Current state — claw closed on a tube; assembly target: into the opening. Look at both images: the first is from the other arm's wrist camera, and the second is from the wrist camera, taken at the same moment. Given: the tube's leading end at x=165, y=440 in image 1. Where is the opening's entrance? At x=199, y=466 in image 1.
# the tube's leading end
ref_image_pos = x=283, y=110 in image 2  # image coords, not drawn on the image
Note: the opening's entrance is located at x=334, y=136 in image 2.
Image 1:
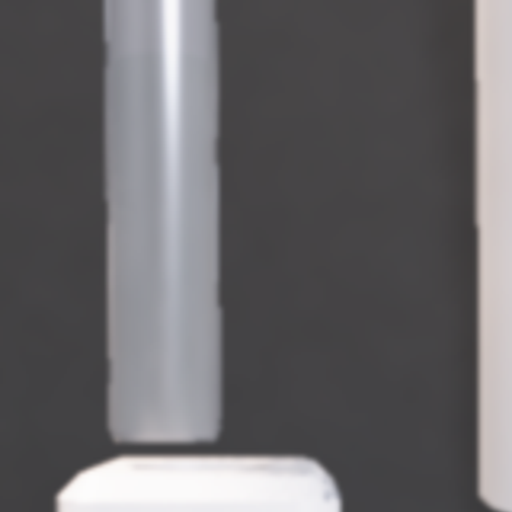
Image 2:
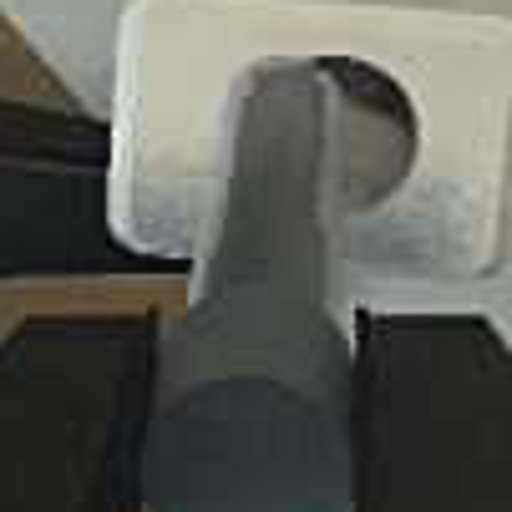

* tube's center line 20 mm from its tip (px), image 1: x=162, y=198
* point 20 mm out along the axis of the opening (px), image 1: x=199, y=231
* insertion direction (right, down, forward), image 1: [0.00, 1.00, -0.01]
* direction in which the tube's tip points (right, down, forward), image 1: [0.01, 1.00, -0.02]
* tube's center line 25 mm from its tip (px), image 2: x=270, y=238
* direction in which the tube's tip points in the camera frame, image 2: [0.02, -0.25, 0.97]
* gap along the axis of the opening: 2 mm
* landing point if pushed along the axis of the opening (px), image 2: x=284, y=99
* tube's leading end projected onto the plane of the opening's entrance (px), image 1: x=165, y=468
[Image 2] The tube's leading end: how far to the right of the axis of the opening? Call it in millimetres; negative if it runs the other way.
-4
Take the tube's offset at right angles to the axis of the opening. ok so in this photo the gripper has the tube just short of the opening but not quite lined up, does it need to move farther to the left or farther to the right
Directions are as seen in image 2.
farther to the right
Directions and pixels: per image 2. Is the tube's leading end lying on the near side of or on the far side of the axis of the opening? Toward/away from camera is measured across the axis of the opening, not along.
near side
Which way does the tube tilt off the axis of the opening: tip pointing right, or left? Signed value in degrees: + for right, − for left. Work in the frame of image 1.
+0.7
